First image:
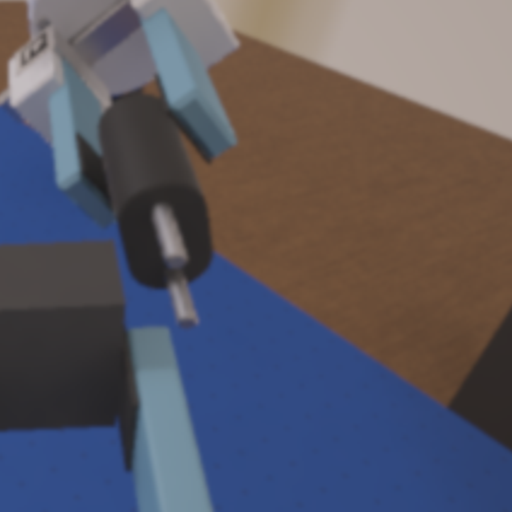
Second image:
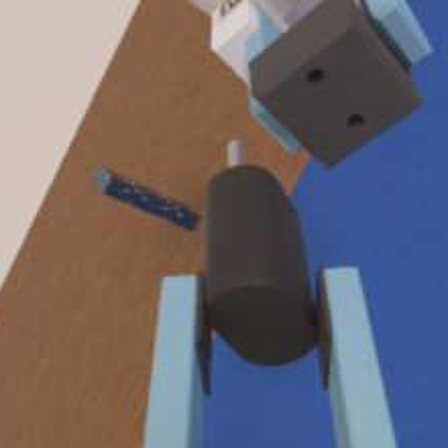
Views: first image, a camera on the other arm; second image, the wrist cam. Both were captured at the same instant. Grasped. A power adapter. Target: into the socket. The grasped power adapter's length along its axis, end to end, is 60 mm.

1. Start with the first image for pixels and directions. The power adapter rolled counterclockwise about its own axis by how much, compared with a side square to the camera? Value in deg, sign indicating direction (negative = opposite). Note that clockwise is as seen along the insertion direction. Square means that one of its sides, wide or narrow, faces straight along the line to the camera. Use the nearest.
4
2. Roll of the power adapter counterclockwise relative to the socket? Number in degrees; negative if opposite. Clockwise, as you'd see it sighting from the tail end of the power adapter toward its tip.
-14
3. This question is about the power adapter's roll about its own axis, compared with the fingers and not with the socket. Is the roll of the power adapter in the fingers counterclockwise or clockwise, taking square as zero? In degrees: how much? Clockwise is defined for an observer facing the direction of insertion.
Counterclockwise, 25 deg
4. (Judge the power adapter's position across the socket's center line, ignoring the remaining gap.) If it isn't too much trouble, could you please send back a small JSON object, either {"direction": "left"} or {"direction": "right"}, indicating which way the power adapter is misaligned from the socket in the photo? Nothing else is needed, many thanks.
{"direction": "right"}
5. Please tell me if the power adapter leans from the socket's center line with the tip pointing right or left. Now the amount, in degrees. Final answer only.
Right, 1 deg
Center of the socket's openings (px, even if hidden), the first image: (29, 299)
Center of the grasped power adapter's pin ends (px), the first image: (182, 294)
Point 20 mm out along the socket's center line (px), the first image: (26, 240)
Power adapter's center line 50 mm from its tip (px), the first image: (145, 166)
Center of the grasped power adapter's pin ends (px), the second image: (250, 169)
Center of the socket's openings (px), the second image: (336, 100)
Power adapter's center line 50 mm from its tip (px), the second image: (260, 294)
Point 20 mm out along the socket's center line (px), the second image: (348, 142)
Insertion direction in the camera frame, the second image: [-0.06, -0.70, 0.71]
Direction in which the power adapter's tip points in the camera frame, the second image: [-0.07, -0.69, 0.72]
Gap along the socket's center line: 0.5 mm
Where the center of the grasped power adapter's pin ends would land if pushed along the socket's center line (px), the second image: (250, 167)
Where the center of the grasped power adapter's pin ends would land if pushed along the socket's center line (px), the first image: (183, 295)
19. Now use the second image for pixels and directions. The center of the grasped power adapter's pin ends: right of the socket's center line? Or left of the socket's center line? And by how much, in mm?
Left, 27.7 mm
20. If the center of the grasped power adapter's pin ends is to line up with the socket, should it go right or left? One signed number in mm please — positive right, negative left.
27.7
